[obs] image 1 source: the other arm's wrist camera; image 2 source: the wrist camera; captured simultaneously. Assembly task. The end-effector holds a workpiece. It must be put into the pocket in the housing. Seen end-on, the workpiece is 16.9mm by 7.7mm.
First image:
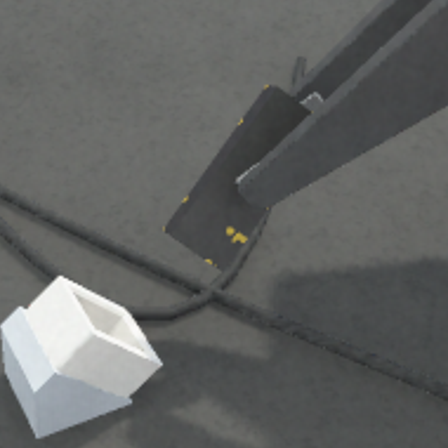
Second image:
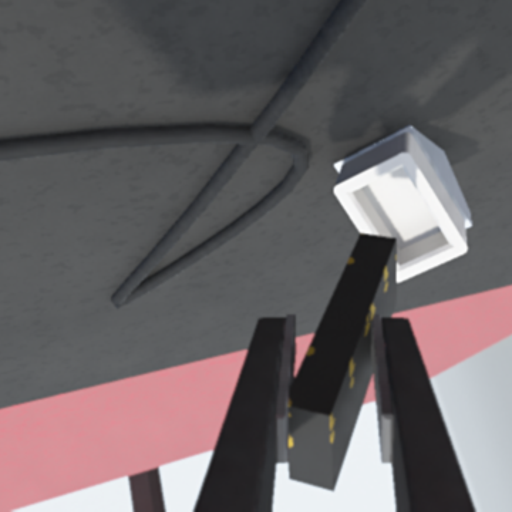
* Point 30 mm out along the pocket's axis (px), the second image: (394, 289)
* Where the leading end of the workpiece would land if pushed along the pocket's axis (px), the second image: (387, 206)
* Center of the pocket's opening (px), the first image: (111, 320)
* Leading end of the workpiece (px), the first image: (192, 250)
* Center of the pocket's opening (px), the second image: (400, 219)
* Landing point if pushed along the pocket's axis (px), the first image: (119, 322)

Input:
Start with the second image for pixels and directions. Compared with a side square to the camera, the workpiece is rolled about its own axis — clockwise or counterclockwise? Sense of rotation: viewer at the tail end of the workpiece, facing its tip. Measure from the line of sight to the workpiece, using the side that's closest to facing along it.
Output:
Counterclockwise

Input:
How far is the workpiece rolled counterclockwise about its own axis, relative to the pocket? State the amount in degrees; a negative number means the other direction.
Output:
-31

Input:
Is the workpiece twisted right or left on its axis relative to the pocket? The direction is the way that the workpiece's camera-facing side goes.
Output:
Right

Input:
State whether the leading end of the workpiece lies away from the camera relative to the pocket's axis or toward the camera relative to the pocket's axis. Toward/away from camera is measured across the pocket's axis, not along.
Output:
Toward

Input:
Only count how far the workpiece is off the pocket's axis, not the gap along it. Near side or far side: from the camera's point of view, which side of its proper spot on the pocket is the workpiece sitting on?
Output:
Near side
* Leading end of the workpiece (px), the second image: (378, 267)
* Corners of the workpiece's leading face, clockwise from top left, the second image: (360, 231), (396, 237), (396, 302), (361, 295)
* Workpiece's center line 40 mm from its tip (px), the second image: (319, 422)
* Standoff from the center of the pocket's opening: 27.3 mm
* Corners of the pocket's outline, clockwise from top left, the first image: (71, 287), (125, 315), (150, 353), (95, 327)

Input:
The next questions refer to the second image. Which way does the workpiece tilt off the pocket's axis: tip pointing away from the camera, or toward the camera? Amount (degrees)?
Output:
Toward, 7°

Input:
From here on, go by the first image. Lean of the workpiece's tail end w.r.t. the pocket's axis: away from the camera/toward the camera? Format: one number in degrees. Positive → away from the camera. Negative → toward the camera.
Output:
+7

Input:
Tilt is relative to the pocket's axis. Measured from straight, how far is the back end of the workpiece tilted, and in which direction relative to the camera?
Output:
7°, away from the camera
